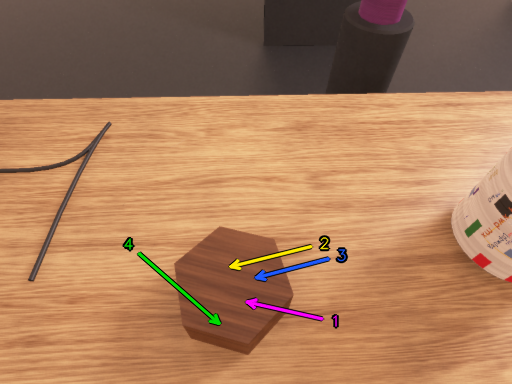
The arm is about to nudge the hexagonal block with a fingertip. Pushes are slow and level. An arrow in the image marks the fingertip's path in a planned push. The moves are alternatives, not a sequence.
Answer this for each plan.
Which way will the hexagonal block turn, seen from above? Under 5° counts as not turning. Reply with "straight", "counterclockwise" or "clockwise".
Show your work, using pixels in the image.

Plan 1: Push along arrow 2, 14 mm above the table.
Center of mass: (233, 288)
Path: (310, 246) to (231, 266)
Looking along the push, its line passes 15 mm right of the center of mass.
Pushing on the right turns it counterclockwise.
Answer: counterclockwise

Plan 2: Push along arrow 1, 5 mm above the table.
Center of mass: (233, 288)
Path: (321, 318) to (247, 302)
Looking along the push, its line passes 3 mm left of the center of mass.
That leaves almost no lever to turn it.
Answer: straight
